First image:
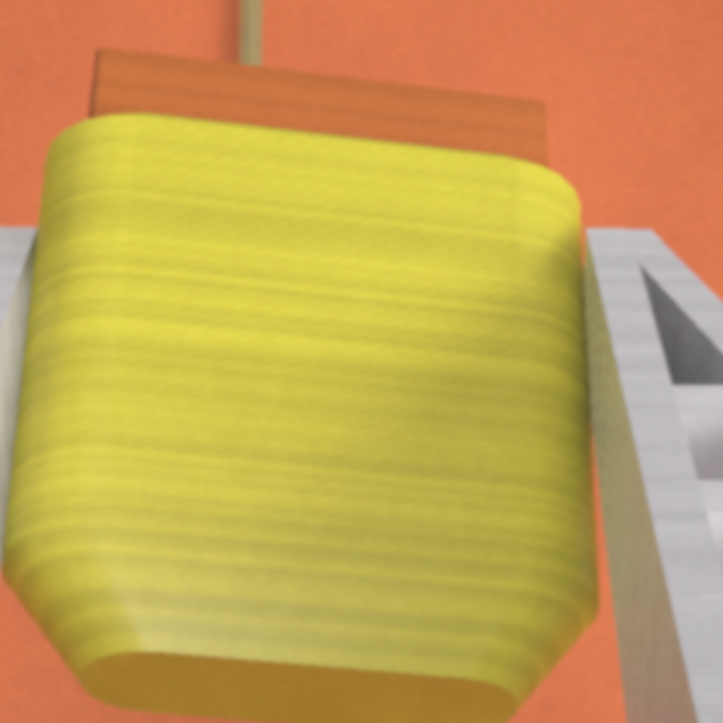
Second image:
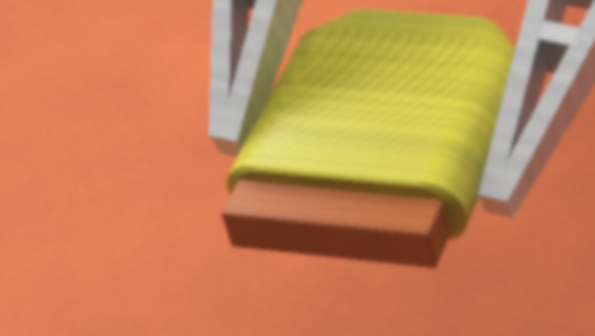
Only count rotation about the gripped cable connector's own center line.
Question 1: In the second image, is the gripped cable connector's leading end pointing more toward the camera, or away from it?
Toward
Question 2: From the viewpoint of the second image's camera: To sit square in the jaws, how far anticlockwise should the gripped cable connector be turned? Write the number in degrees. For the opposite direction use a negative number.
-10.1
